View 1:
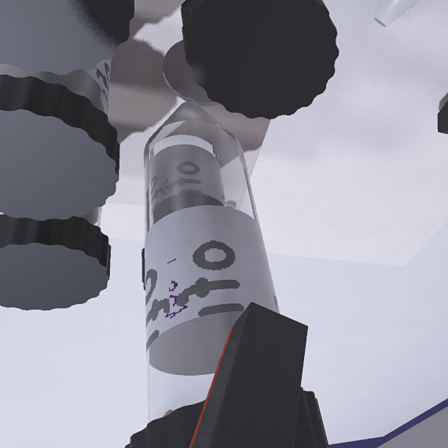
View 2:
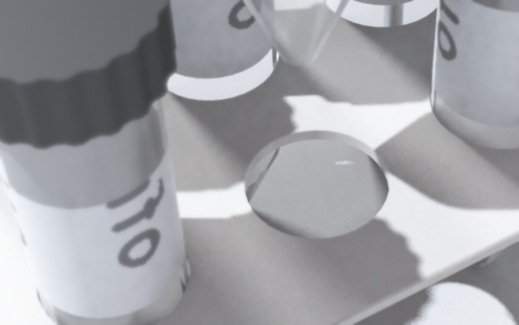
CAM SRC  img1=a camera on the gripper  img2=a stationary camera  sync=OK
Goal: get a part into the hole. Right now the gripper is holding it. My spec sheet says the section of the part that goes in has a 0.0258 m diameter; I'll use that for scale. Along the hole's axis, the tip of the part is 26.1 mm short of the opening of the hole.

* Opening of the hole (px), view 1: [204, 73]
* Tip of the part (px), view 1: [190, 110]
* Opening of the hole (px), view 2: [316, 182]
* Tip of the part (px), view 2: [299, 52]
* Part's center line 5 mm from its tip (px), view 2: [298, 30]
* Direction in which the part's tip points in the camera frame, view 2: [0.05, 0.68, 0.73]
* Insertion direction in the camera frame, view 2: [0.05, 0.68, 0.73]
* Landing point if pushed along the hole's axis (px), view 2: [303, 157]
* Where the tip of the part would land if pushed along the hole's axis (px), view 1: [184, 66]
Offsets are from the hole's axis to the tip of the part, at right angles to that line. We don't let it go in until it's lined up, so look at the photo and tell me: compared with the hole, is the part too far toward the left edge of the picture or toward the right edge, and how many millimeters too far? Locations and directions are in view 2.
Toward the left edge, 2.3 mm
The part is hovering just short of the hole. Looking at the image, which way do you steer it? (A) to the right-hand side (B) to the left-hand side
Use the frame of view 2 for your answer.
A
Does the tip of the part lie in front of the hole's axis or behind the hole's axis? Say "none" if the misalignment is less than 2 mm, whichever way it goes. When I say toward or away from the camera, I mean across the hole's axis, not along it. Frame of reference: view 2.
Behind
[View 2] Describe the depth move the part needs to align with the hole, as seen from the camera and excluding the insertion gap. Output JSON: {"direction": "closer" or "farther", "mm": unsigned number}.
{"direction": "closer", "mm": 6.2}
